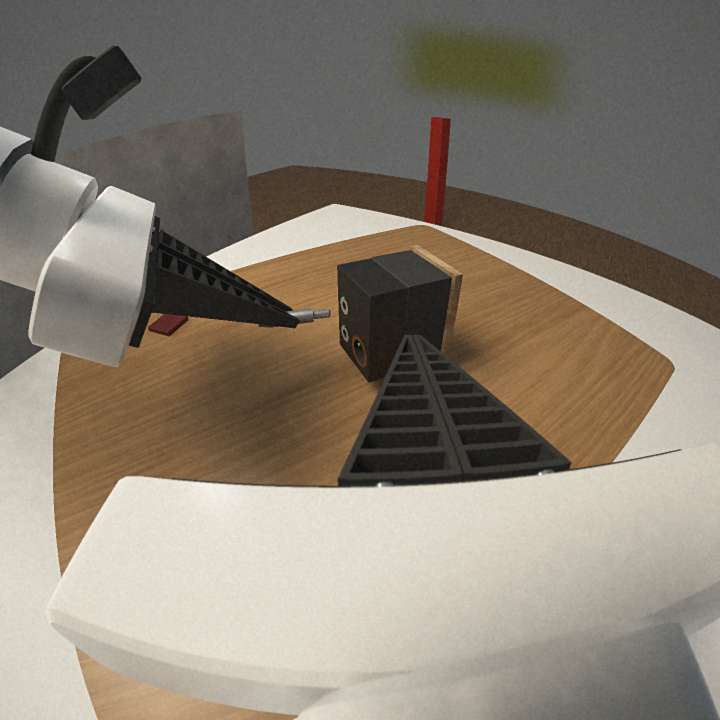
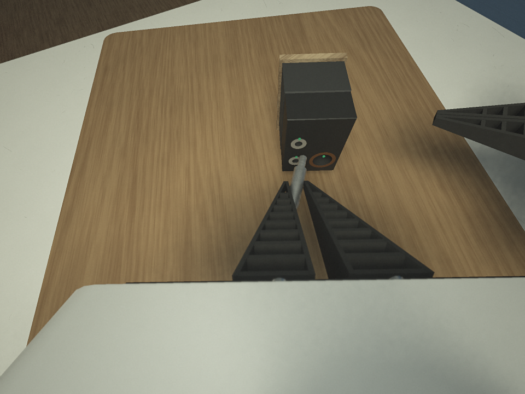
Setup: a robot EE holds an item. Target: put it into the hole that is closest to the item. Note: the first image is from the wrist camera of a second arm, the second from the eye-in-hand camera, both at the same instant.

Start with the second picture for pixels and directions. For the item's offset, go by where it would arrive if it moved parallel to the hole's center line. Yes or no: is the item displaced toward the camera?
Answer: No
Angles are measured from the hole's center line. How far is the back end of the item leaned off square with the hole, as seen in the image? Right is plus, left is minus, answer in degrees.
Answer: -15°
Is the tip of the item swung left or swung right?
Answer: It's swung right.
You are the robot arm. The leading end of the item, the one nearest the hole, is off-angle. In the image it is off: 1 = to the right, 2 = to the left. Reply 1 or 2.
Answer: 1
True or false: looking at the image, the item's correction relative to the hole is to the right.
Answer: False
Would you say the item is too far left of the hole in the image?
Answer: No
